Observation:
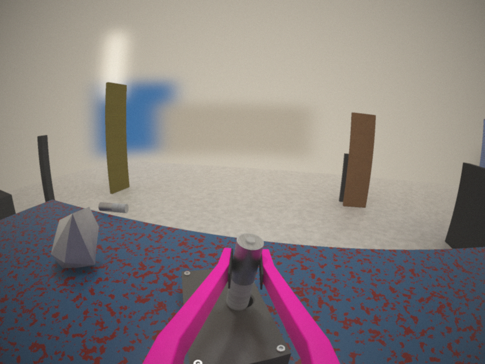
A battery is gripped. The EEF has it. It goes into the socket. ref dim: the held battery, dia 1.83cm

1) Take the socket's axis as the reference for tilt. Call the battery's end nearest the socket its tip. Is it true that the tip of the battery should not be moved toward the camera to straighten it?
No
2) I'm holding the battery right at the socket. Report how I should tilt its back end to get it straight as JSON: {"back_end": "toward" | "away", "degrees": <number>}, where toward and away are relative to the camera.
{"back_end": "away", "degrees": 7.7}
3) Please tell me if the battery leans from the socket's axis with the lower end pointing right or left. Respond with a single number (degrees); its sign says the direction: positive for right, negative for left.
-7.4
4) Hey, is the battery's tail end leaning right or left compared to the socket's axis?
Right
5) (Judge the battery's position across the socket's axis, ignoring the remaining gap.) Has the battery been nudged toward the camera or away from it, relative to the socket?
Toward it
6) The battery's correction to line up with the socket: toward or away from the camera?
Away
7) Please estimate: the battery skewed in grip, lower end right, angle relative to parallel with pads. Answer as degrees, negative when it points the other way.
-7.7
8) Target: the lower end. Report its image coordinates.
(237, 302)
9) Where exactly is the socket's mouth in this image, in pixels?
(242, 299)
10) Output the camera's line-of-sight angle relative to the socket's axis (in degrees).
46.8 degrees
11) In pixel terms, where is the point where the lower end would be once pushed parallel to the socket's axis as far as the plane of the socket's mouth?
(237, 303)
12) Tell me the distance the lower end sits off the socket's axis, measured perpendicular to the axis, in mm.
6 mm
